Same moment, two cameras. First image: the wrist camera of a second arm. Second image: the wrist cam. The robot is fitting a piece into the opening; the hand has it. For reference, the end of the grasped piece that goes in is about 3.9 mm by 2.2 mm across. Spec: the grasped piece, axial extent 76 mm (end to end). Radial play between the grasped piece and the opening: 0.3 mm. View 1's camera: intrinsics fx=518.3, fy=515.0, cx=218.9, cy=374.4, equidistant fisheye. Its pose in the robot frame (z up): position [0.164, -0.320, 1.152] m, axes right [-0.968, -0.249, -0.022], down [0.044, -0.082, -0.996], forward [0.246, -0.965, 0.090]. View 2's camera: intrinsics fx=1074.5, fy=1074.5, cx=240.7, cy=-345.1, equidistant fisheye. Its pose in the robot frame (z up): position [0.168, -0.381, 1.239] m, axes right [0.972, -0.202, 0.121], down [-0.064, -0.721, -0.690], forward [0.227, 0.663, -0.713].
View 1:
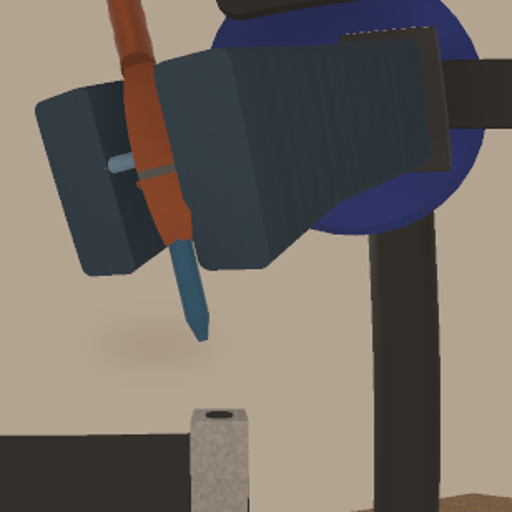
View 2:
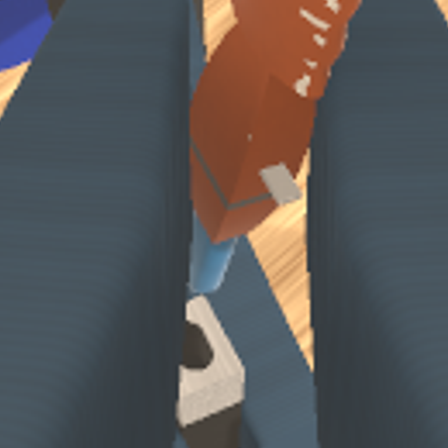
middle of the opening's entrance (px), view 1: [219, 414]
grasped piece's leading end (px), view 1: [203, 340]
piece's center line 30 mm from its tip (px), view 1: [136, 56]
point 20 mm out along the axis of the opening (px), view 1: [219, 218]
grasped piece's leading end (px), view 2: [195, 284]
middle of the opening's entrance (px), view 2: [191, 345]
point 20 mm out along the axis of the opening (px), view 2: [183, 257]
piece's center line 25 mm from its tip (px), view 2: [266, 72]
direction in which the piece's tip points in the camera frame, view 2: [-0.19, 0.87, 0.45]
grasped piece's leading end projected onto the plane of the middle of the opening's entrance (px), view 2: [197, 315]
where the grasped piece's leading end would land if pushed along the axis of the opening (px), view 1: [203, 418]

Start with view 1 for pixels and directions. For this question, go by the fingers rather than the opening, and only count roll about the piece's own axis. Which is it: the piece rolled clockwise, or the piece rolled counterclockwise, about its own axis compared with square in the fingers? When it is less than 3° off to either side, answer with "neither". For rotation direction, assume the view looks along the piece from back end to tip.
counterclockwise

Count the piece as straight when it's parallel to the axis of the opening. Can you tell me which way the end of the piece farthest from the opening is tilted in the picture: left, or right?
Left

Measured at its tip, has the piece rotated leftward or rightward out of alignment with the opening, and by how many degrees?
Rightward, 13°

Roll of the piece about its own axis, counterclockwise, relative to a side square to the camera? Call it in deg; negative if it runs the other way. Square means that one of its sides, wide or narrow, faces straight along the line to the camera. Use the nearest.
-4

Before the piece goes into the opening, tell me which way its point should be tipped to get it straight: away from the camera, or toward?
Toward

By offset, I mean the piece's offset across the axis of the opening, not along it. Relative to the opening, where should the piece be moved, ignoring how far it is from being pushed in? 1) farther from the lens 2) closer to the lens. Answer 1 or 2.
1

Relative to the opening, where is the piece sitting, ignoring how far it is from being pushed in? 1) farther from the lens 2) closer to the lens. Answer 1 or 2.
2
